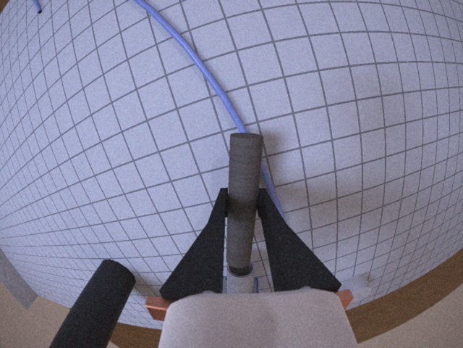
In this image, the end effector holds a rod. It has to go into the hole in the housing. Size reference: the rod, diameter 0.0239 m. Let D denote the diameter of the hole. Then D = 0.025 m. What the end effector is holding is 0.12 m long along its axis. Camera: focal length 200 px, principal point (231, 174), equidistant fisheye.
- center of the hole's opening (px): (241, 266)
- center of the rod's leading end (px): (238, 259)
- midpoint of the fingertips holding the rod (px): (242, 196)
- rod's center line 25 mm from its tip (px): (239, 240)
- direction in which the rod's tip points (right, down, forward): [-0.04, 0.93, 0.37]
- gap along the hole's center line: 0.012 m
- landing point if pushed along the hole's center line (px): (237, 267)
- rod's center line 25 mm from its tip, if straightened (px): (238, 241)
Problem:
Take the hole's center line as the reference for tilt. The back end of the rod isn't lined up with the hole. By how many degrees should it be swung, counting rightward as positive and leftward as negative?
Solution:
-2°
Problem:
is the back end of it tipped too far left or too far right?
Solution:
right
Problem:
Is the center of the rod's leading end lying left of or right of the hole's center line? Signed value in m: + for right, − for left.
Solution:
-0.003
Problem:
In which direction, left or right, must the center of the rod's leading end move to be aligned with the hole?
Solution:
right
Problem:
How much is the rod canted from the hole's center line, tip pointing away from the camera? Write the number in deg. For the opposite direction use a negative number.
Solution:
-1
